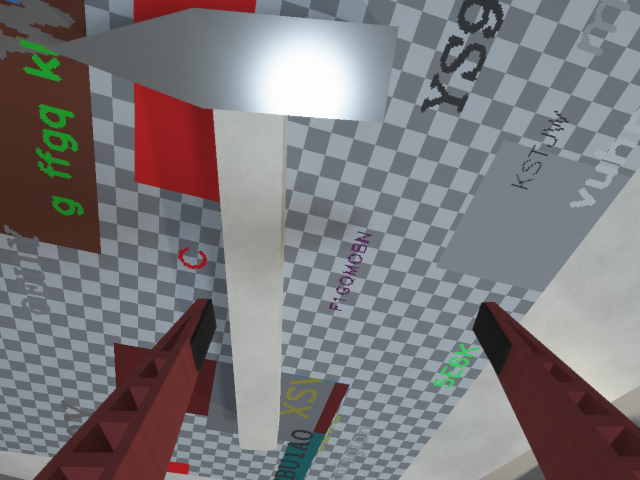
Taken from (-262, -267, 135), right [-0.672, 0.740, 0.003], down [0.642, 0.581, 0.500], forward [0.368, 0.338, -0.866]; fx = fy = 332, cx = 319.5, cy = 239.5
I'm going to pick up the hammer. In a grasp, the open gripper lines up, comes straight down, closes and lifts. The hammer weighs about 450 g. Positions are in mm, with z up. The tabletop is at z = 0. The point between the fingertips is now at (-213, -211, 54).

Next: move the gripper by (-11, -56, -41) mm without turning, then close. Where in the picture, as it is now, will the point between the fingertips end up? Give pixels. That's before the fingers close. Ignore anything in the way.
(246, 138)

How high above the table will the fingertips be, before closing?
13 mm

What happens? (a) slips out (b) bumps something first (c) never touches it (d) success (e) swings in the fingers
d
